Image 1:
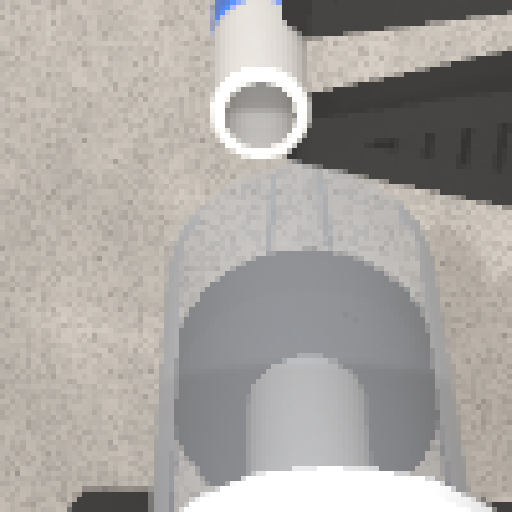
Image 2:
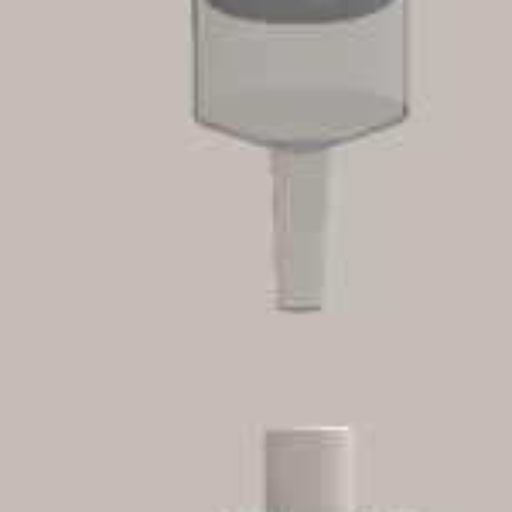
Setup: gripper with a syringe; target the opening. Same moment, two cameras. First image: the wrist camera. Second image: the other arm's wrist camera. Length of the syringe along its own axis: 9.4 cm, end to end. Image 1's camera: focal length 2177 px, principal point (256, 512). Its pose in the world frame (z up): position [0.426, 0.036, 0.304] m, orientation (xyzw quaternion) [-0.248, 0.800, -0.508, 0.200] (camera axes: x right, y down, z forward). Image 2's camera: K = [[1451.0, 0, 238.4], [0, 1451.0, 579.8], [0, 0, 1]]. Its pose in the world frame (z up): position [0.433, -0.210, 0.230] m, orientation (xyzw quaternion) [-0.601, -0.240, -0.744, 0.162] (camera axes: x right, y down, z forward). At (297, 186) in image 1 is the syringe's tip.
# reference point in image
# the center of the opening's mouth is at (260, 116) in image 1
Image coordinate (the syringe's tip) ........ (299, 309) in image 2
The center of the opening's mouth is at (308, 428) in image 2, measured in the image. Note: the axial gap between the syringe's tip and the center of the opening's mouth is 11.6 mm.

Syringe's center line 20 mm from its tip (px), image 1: (301, 298)
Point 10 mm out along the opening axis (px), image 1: (260, 163)
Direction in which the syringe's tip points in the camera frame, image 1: [0.00, -0.56, 0.83]
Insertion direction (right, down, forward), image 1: [0.00, -0.56, 0.83]
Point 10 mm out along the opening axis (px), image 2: (308, 328)
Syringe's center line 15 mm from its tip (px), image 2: (300, 154)
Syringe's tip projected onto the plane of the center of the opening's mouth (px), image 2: (299, 426)
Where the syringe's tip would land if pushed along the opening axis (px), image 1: (294, 129)
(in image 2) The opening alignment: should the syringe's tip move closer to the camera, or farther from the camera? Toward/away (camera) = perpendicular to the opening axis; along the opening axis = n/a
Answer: Farther
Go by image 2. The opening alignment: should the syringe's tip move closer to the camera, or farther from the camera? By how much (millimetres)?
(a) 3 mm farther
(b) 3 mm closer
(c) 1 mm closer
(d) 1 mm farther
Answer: a
